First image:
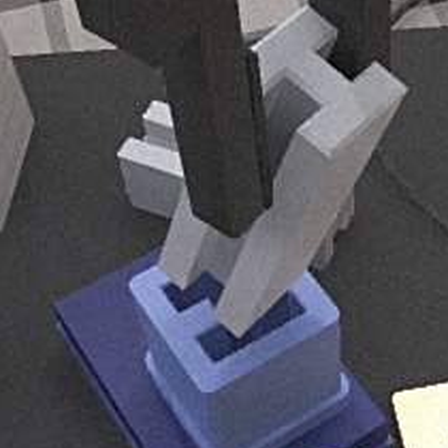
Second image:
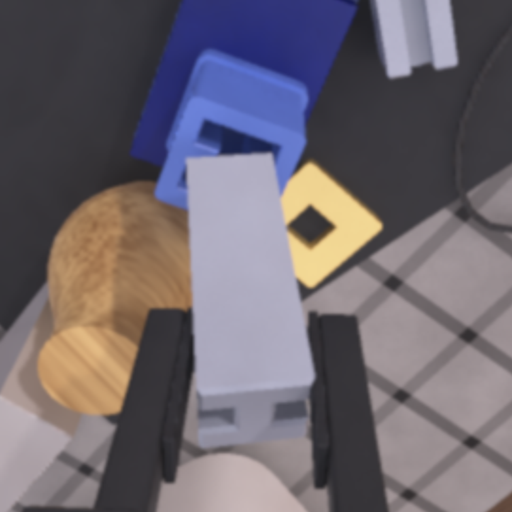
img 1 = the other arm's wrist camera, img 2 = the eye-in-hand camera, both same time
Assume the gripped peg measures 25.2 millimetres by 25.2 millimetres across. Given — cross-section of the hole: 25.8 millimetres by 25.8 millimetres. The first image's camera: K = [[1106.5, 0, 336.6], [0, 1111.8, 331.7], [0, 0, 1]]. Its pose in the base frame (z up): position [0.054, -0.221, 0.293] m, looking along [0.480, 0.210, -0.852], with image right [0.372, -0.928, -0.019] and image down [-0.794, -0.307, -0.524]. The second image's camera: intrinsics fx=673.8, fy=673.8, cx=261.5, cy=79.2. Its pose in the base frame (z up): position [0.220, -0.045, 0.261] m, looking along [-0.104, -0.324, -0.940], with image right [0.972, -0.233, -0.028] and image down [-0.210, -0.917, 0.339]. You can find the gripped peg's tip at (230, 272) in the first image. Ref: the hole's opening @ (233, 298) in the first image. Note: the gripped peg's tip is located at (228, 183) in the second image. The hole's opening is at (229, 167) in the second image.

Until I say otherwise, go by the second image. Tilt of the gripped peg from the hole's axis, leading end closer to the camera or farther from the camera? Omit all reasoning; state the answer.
Closer

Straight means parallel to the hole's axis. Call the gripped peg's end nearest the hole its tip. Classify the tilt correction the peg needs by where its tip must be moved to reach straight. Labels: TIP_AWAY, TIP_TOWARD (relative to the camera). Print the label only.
TIP_AWAY

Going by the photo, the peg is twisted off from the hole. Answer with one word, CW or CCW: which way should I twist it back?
CW

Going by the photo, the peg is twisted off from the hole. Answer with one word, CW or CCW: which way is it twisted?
CCW

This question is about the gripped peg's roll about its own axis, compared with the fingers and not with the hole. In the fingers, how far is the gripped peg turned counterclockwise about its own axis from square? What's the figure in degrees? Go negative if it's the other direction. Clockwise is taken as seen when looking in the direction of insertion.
-1
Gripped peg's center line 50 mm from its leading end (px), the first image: (287, 147)
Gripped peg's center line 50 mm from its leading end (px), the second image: (245, 329)
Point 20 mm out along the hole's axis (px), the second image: (224, 199)
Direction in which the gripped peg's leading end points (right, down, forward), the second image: [-0.12, -0.60, 0.79]
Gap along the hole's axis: 10.2 mm
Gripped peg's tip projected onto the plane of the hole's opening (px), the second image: (231, 168)
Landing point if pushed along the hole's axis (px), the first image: (235, 296)
